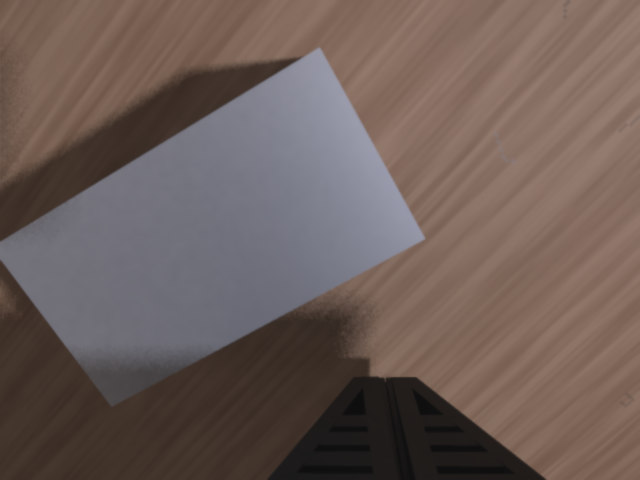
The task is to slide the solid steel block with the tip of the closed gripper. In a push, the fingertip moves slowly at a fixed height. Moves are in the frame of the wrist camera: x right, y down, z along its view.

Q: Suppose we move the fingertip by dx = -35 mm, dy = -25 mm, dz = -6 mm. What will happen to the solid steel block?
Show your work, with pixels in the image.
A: The push goes from (384, 395) to (196, 267).
In the image, it goes mostly left.
The center of mass is at (227, 213). Projected to the push's height, it's at (232, 206).
The push's line passes below the center of mass.
Pushing left, below the center of mass, turns it clockwise.
Answer: It slides, and turns clockwise by about 30° (seen from above).

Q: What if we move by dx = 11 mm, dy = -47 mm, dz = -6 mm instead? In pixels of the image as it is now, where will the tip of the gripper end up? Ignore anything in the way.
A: (449, 149)

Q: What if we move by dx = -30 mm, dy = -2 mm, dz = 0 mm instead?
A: (228, 384)

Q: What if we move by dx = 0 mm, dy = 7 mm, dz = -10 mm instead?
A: (390, 450)
